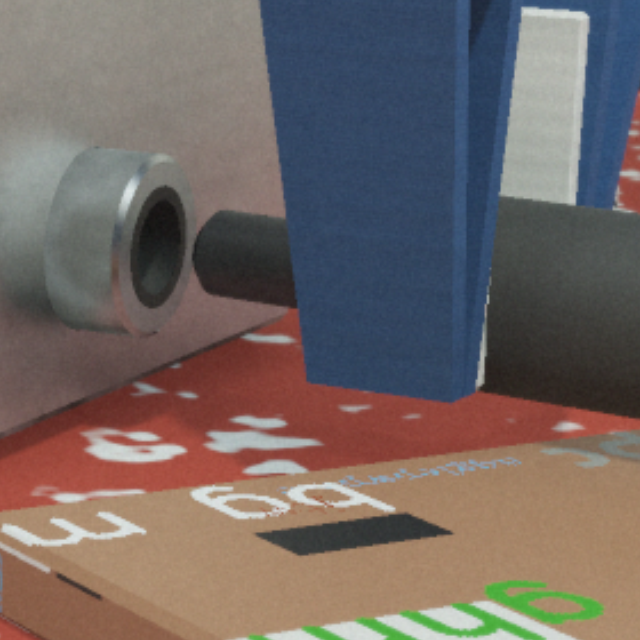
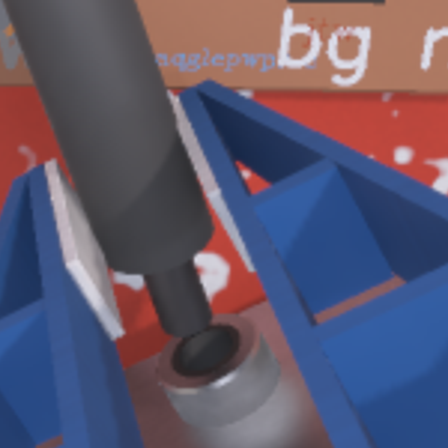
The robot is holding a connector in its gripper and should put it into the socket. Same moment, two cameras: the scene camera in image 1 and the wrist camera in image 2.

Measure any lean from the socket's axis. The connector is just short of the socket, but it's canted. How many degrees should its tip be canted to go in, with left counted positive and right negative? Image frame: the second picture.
-9.0°
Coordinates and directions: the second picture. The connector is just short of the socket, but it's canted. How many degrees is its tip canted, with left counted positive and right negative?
+9.0°
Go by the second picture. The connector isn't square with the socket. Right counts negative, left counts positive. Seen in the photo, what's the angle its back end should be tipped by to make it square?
9.0°
